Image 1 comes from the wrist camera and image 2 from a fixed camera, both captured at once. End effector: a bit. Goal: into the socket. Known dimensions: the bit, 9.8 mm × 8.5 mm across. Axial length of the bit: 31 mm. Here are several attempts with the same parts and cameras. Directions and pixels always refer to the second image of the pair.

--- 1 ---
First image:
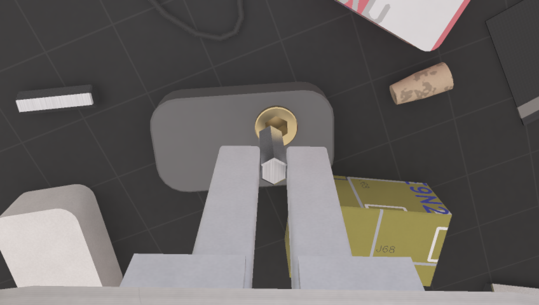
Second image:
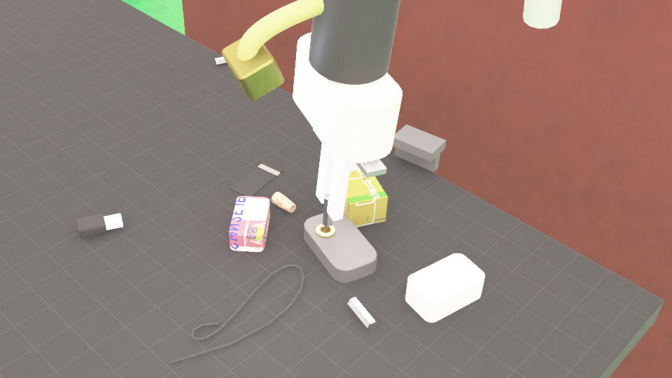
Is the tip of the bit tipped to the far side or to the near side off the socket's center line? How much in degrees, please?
Near side, 0.2°
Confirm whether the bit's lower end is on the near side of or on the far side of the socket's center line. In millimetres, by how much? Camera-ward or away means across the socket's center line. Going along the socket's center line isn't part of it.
Near side, 2.4 mm
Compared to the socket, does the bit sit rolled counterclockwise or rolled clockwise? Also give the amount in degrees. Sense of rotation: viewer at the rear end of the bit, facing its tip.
Clockwise, 3.8°
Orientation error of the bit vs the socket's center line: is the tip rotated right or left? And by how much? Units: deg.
Left, 1.2°
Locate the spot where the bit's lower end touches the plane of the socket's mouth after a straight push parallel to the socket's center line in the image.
[327, 231]
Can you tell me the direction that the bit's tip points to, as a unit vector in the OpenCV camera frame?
[-0.05, 0.79, 0.62]

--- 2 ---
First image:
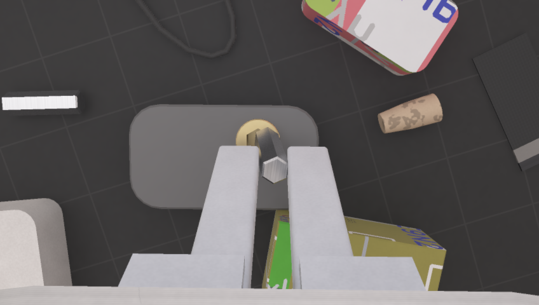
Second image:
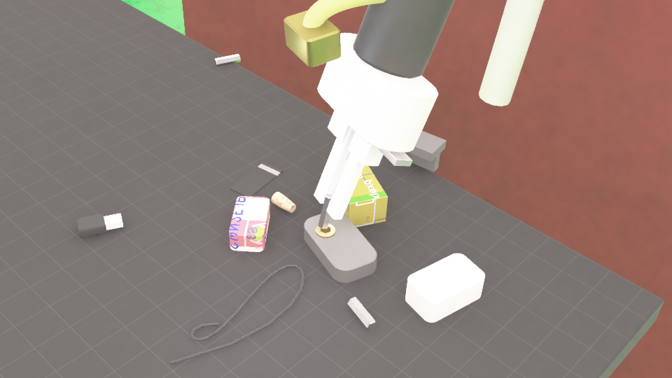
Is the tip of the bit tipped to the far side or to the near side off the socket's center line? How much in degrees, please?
Near side, 13.6°
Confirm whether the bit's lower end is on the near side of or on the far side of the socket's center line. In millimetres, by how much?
Far side, 2.1 mm
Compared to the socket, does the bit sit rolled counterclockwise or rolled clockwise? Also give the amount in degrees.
Clockwise, 5.7°
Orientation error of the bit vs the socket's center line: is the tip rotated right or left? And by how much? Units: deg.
Left, 10.9°
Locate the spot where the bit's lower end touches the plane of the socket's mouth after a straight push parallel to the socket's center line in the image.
[322, 227]
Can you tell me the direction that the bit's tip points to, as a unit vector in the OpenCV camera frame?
[-0.22, 0.89, 0.41]

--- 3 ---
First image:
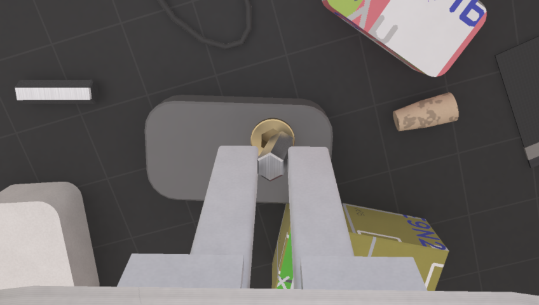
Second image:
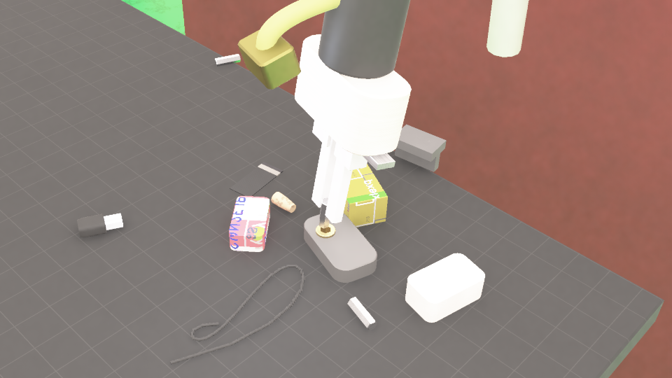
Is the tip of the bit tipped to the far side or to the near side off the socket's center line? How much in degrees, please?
Far side, 7.3°
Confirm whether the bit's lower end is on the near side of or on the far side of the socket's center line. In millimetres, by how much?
Far side, 3.2 mm
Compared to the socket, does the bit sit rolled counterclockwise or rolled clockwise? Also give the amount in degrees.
Counterclockwise, 1.5°
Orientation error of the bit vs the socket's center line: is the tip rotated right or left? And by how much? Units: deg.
Left, 3.7°
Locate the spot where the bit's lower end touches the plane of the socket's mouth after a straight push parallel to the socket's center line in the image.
[323, 227]
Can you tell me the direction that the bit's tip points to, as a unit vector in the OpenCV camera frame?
[-0.10, 0.69, 0.71]
